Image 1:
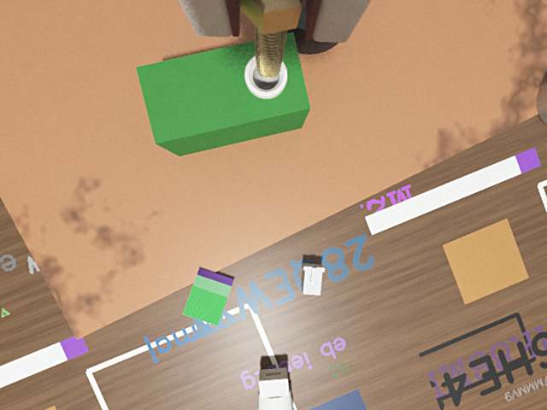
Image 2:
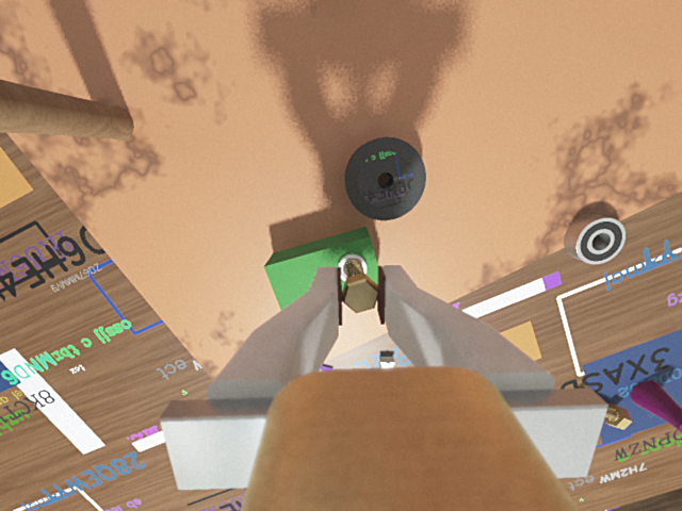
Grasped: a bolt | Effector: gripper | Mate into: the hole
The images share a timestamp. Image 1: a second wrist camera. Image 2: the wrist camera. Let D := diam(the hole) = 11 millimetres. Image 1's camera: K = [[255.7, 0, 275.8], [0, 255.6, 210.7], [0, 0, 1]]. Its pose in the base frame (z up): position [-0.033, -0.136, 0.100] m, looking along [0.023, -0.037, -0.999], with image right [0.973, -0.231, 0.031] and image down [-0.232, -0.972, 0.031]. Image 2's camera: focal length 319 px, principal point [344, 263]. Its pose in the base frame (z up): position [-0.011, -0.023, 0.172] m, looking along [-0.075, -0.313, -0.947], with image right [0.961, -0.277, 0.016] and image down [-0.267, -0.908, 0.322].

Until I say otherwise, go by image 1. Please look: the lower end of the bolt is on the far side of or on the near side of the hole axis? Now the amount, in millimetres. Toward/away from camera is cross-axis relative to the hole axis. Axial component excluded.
2 mm to the far side
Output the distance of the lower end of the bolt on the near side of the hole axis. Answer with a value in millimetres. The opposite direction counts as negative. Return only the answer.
-2
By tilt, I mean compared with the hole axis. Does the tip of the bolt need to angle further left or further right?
Further right
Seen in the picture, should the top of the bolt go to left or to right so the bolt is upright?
left
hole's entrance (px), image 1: [266, 74]
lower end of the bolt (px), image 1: [268, 66]
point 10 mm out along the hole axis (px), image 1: [265, 59]
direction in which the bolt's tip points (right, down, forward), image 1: [-0.07, -0.03, 1.00]
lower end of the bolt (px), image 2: [354, 267]
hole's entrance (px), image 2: [352, 269]
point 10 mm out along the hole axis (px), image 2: [353, 275]
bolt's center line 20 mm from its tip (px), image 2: [357, 280]
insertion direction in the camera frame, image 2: [-0.02, -0.32, 0.95]
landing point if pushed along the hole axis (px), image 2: [353, 266]
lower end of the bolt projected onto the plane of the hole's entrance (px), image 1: [268, 69]
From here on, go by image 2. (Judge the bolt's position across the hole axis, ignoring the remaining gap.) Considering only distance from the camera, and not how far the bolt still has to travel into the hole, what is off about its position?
It is too close to the camera
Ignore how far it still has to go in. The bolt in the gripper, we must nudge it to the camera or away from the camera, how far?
Away from the camera, 2 mm.
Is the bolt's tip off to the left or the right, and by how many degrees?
The left, 2°
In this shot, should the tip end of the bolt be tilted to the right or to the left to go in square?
It should be tilted to the right.
